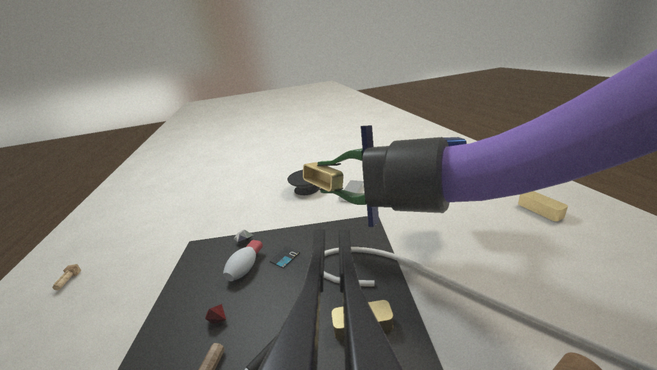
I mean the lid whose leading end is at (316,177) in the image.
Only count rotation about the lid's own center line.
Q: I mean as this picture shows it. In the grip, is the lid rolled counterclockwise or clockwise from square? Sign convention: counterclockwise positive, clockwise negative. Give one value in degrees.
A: -13
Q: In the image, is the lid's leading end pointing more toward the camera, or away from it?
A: toward
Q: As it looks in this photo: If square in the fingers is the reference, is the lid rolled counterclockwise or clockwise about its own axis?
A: clockwise
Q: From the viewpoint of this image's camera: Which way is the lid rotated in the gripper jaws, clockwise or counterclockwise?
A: clockwise
